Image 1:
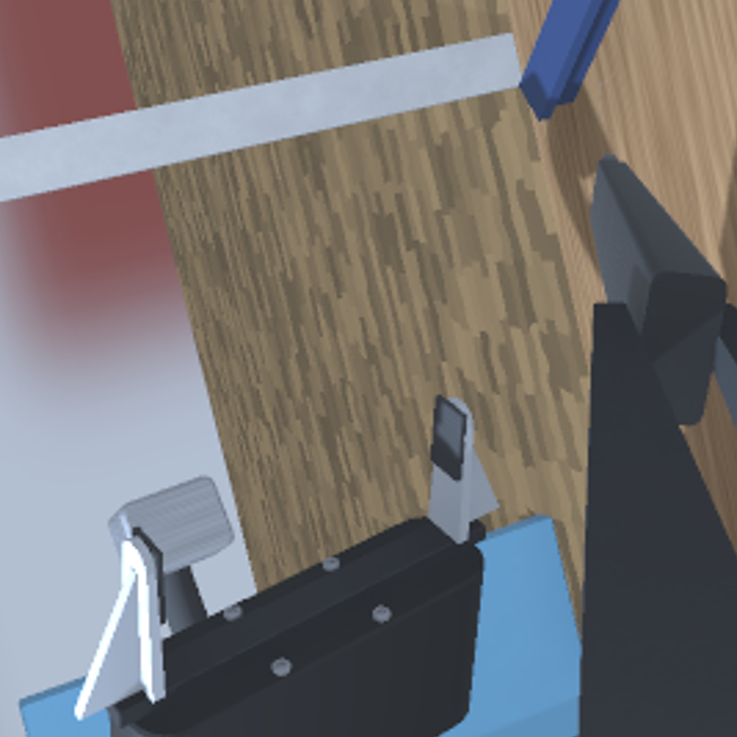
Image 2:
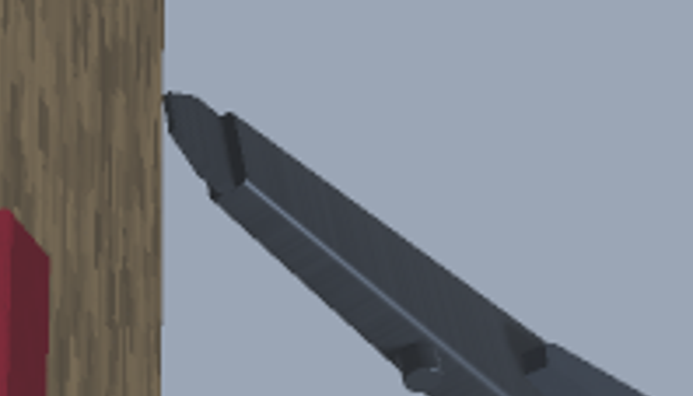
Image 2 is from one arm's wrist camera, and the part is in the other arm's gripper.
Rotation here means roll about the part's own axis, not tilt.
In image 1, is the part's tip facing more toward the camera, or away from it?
Away
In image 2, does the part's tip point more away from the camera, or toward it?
Toward
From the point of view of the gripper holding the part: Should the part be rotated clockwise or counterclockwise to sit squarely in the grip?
Counterclockwise
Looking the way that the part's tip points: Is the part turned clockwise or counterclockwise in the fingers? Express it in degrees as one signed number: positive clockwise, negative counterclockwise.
+7
